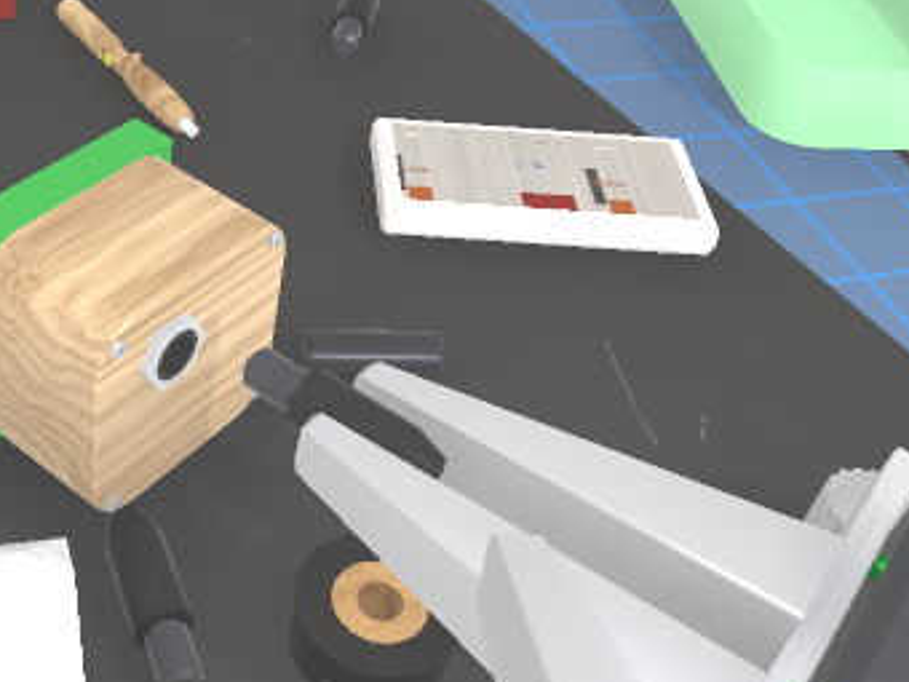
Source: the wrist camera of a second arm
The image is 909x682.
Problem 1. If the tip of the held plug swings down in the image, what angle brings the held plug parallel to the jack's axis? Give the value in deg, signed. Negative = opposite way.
-1
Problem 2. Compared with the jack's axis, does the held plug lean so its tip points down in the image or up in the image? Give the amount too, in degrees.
1° down
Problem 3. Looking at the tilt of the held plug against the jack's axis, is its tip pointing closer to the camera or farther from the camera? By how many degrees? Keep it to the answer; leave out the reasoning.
1° farther
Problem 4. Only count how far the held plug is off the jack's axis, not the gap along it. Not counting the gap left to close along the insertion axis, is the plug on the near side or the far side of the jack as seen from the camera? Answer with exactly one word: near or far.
near
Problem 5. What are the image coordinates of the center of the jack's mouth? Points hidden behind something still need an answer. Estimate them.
(177, 355)
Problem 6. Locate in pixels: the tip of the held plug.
(252, 364)
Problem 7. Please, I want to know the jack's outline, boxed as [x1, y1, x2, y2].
[161, 335, 192, 374]
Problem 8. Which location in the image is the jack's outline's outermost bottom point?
(164, 373)
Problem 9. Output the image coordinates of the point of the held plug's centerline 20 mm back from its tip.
(330, 412)
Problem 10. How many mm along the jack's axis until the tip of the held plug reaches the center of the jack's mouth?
18 mm
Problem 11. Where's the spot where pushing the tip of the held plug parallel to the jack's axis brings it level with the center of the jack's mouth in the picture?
(189, 322)
